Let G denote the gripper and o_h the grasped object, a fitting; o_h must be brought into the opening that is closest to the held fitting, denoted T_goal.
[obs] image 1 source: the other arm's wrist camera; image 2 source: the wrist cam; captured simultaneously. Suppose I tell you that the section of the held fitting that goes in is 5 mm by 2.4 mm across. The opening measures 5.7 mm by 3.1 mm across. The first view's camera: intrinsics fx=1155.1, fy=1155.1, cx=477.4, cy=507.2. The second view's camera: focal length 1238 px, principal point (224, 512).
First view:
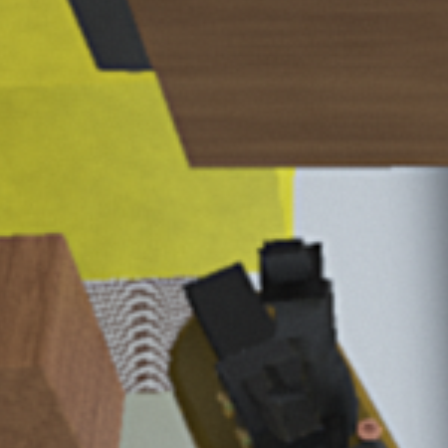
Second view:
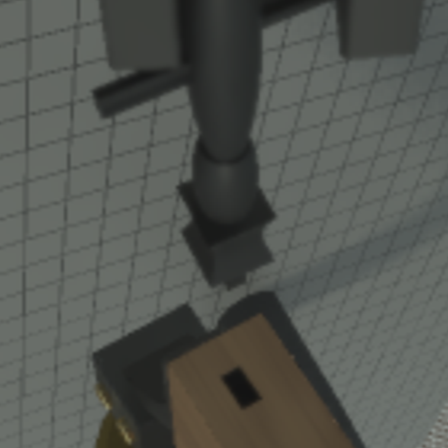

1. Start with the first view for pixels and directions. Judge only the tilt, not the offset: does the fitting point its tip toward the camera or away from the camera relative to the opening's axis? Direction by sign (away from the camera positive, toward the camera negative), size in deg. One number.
-2
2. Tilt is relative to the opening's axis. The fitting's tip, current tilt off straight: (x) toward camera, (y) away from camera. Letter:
x
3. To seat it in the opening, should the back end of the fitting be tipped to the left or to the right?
left
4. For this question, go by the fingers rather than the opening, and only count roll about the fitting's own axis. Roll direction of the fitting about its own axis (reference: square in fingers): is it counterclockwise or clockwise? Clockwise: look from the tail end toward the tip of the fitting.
Counterclockwise
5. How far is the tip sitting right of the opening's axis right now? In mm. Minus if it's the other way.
-3.7
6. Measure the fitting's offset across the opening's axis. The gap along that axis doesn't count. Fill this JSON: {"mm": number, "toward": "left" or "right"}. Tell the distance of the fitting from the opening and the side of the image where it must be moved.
{"mm": 3.7, "toward": "right"}
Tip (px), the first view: (282, 246)
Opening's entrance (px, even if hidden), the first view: (279, 100)
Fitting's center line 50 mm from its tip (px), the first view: (339, 414)
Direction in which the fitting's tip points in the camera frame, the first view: [-0.03, -0.34, -0.94]
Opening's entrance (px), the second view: (240, 387)
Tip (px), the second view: (228, 270)
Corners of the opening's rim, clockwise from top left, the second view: (220, 376), (239, 366), (261, 398), (242, 409)
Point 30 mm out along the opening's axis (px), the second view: (244, 276)
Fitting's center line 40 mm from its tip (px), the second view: (221, 52)
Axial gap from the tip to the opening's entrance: 25.6 mm
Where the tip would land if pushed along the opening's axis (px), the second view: (227, 366)
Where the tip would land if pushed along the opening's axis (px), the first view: (242, 101)
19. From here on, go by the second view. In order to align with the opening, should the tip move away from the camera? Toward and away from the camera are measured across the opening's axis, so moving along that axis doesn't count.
No
